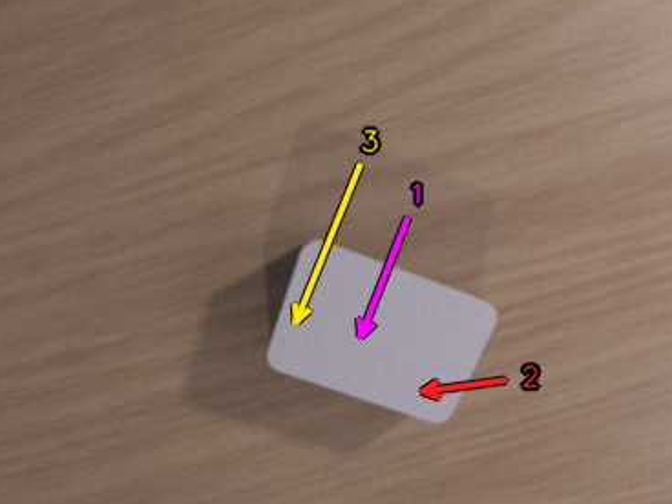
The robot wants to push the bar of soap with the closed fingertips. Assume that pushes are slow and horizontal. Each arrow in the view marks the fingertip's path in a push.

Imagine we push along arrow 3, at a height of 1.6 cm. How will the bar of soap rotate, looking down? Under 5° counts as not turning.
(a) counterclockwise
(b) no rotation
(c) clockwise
a
